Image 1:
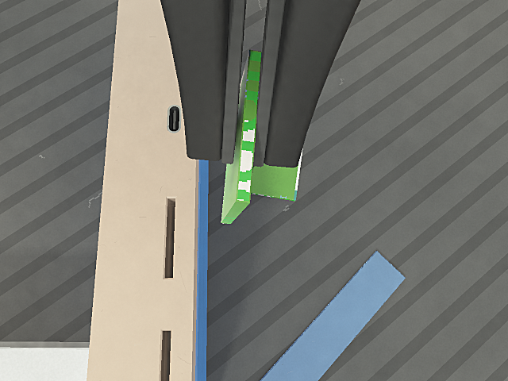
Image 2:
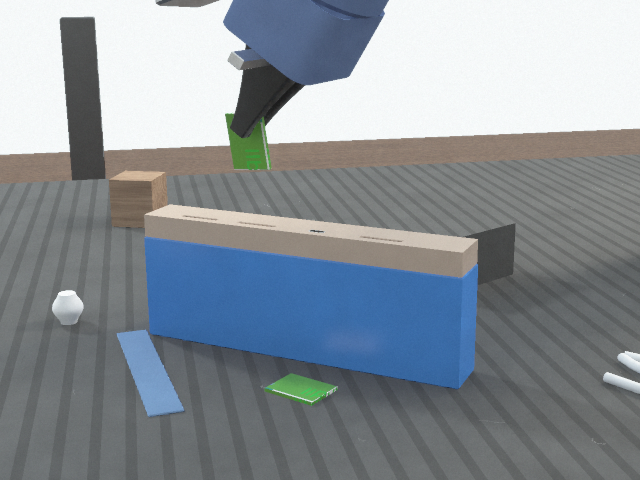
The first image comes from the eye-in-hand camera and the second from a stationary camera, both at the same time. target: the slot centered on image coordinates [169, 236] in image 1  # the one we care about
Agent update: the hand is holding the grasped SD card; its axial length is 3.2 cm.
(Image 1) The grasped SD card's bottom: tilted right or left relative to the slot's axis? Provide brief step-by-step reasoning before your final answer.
Bottom at (230, 170)
30 mm back along its center line: (248, 127)
If it were straight, that would be at (232, 108)
The difference has a component of 15.7 px right
At about 6.45 px/mm, that's 15.7 / 6.45 = 2.4 mm
Its tail end leans asin(2.4 / 30) = 5° that way, so its bottom points left
Answer: left

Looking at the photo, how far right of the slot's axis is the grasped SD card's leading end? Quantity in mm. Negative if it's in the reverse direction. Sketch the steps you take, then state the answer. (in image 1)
Bottom at (230, 170), slot at (169, 236)
Gap along the axis ≈ 36.8 mm
Pushed straight in, it lands at (229, 209)
Its miss has a component of 58.5 px right
Scale that way ≈ 3.29 px/mm
Offset = 58.5 / 3.29 = 17.8 mm
Answer: 17.8

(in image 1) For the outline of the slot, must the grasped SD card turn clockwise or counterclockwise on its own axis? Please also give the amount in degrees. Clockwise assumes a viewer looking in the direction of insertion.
counterclockwise, 5°

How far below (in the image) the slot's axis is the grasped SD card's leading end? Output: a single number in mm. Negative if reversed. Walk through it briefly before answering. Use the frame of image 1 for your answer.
Bottom at (230, 170), slot at (169, 236)
Gap along the axis ≈ 36.8 mm
Pushed straight in, it lands at (229, 209)
Its miss has a component of 28.5 px up in the image
Scale that way ≈ 3.21 px/mm
Offset = 28.5 / 3.21 = 8.9 mm
Answer: -8.9

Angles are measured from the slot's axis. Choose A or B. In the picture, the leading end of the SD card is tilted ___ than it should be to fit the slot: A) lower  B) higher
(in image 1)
B

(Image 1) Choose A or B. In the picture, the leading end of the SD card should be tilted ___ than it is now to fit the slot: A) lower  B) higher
A
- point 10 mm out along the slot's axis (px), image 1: (165, 230)
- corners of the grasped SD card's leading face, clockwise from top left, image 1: (230, 119), (239, 120), (230, 224), (220, 223)
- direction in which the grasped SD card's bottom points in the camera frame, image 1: [-0.14, 0.18, 0.97]
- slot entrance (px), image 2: (256, 224)
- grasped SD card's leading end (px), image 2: (252, 169)
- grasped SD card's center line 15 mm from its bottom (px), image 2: (248, 143)
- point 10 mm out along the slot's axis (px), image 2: (256, 207)
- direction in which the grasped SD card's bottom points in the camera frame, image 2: [0.14, 0.95, 0.30]
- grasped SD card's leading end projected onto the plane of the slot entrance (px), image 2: (254, 233)
